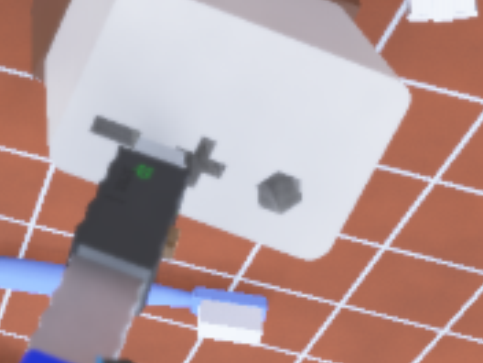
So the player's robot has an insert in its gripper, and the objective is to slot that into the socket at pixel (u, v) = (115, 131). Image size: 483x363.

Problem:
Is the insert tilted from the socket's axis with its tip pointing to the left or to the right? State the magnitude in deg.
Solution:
17.2° right
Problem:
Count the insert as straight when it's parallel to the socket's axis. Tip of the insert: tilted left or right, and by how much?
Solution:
Right by 17.2°
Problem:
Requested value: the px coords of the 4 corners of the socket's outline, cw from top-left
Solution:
[96, 114], [141, 131], [133, 148], [88, 131]
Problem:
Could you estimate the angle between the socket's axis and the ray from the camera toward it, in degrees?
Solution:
27.0
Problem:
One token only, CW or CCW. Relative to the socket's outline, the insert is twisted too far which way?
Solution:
CCW
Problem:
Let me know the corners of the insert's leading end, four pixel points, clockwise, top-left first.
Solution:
[141, 137], [184, 151], [180, 166], [137, 151]
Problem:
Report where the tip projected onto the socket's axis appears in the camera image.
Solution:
[116, 137]
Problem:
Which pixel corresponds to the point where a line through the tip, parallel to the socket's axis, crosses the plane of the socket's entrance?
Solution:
[159, 145]
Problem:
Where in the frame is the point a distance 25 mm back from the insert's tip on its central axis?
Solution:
[130, 222]
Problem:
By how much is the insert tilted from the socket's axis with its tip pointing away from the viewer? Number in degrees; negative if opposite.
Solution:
4.9
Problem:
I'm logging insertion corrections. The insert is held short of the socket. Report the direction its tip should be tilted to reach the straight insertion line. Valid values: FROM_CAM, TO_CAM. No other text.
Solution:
TO_CAM
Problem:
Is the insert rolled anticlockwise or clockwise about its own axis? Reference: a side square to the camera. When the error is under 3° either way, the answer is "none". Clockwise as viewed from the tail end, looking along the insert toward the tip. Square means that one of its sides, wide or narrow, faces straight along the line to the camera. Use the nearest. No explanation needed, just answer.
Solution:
anticlockwise
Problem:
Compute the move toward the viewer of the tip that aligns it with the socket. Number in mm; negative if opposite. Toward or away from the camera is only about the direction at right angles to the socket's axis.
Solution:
4.4
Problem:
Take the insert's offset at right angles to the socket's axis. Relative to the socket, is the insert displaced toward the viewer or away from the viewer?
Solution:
Away from the viewer
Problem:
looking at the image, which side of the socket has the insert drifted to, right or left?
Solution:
right
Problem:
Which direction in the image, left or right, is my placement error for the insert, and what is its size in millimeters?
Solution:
Right, 7.1 mm
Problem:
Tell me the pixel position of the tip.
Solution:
[160, 151]
